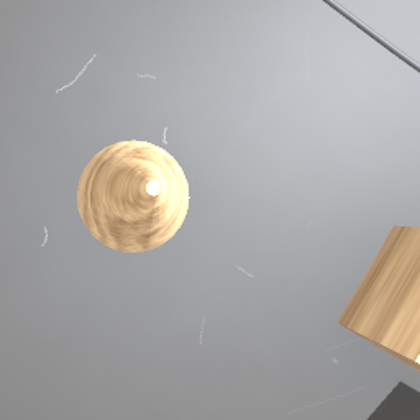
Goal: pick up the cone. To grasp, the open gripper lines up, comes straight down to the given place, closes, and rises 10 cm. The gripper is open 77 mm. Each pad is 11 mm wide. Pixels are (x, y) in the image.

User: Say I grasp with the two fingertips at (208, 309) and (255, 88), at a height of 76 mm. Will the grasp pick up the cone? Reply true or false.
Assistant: false
